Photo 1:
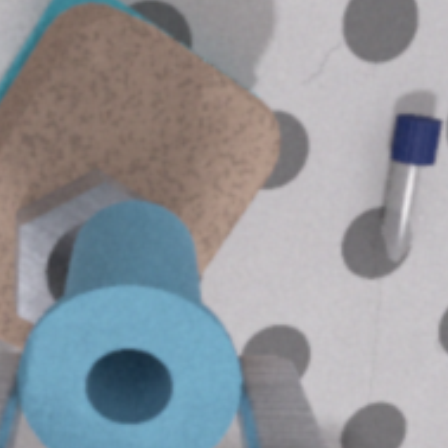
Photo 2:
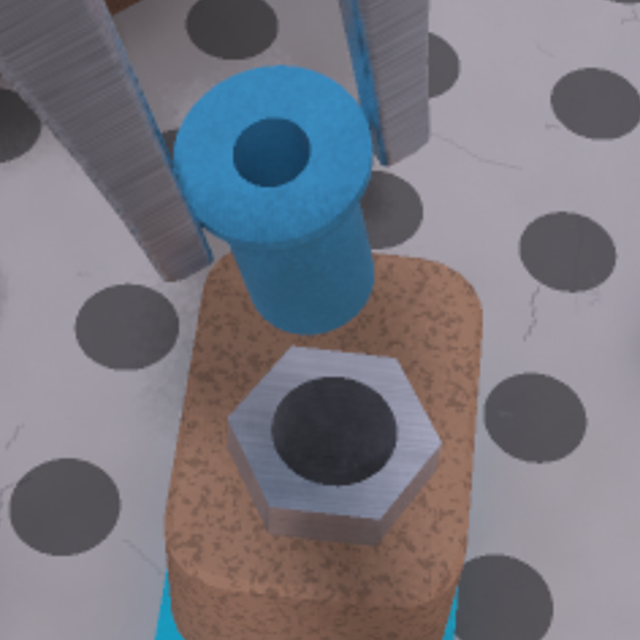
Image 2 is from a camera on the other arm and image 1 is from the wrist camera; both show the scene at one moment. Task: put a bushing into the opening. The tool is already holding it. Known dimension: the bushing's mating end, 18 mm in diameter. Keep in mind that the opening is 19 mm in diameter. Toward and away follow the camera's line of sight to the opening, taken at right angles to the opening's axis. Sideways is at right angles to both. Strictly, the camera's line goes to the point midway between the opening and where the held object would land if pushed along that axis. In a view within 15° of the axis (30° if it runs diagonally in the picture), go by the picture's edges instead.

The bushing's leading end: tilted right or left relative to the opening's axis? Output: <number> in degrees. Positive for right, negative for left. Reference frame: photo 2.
10
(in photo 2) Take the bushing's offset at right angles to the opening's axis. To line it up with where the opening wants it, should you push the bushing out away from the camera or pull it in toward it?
Pull in
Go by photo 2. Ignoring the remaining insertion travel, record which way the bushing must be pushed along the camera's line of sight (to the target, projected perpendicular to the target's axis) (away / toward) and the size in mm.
Toward, 10 mm
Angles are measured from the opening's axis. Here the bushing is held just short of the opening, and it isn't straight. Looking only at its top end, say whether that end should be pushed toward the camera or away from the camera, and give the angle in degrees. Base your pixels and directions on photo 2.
Away from the camera, 10°
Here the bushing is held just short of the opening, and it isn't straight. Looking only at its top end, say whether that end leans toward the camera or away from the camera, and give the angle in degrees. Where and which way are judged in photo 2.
Toward the camera, 10°
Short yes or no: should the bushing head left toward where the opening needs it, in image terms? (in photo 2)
No
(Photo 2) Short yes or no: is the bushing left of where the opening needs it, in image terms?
Yes
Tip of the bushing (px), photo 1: (134, 258)
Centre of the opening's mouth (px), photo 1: (99, 270)
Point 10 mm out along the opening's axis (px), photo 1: (109, 293)
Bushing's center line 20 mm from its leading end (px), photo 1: (131, 325)
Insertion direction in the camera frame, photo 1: [-0.21, -0.27, 0.94]
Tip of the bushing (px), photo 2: (311, 276)
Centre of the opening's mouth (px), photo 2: (334, 430)
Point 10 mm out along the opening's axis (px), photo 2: (338, 396)
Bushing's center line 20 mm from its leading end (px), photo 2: (289, 207)
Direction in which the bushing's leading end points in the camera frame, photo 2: [0.10, 0.33, 0.94]
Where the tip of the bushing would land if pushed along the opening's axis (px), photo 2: (305, 369)
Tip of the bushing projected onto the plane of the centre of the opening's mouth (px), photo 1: (104, 207)
